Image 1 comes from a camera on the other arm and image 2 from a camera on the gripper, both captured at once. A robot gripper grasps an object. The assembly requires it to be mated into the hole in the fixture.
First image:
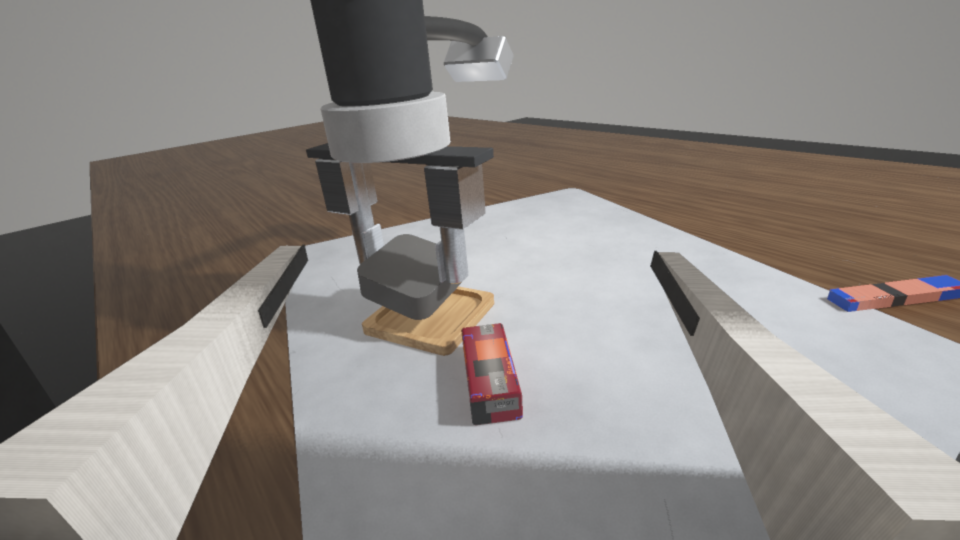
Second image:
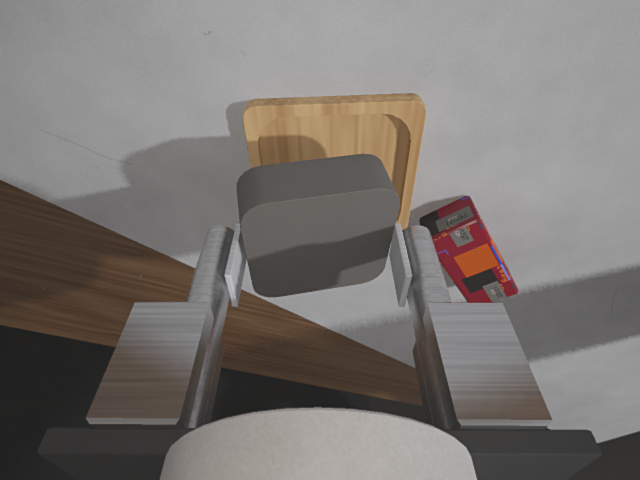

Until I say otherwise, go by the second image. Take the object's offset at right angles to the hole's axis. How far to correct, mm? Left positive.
-10.1 mm
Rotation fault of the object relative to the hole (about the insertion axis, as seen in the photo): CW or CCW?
CW
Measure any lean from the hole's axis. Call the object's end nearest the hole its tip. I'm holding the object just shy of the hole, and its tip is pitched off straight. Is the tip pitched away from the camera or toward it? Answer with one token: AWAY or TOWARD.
TOWARD
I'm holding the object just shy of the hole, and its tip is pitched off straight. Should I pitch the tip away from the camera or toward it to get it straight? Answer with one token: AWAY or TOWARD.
AWAY
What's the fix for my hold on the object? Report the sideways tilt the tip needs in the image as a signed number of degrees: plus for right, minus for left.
11°
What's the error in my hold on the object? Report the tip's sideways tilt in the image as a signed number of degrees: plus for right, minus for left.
-11°
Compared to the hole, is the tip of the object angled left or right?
Left.
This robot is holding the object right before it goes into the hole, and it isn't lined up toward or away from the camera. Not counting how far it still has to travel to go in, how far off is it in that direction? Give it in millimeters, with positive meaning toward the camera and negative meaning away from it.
-2.8 mm
